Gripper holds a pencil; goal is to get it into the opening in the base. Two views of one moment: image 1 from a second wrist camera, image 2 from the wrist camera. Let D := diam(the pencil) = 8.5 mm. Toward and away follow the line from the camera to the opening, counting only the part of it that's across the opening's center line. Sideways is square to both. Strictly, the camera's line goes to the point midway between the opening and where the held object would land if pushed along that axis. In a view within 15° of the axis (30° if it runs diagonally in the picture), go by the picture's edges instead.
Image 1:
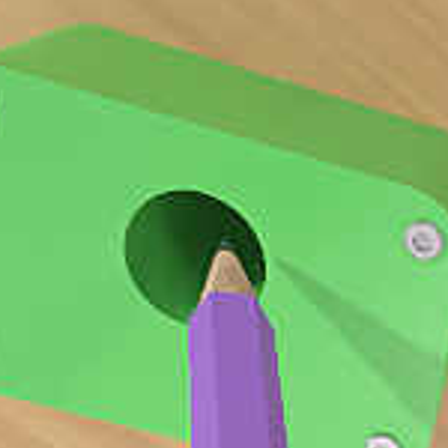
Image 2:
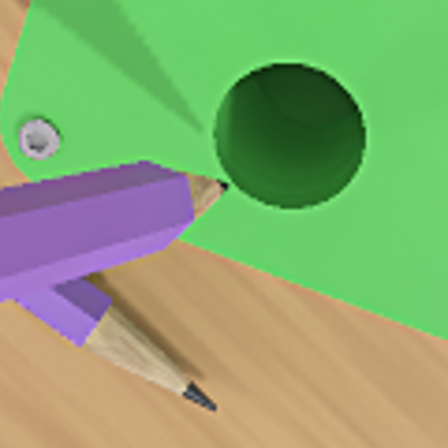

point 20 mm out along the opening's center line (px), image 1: (148, 308)
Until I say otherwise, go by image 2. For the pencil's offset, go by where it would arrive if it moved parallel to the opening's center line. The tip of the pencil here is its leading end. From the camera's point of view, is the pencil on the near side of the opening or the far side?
The far side.
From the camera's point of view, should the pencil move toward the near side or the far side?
Toward the near side.
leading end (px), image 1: (225, 241)
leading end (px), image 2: (226, 186)
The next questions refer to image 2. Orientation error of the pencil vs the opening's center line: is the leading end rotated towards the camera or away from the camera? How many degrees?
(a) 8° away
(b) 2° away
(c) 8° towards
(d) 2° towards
a
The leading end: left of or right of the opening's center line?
left
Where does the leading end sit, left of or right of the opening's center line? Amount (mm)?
left, 4.1 mm
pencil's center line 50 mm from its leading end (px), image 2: (7, 242)
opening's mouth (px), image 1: (195, 260)
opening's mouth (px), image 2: (289, 136)
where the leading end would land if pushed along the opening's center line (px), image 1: (238, 227)
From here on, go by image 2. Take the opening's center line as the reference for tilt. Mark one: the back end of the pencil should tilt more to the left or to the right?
right
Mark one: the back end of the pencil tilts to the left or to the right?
left
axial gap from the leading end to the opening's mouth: 6.7 mm
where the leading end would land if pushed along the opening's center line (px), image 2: (235, 166)
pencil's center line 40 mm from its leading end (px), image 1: (239, 430)
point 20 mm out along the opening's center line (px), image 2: (266, 197)
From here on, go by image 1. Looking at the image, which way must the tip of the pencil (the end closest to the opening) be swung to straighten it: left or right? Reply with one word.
right
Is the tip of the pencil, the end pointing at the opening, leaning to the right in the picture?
No
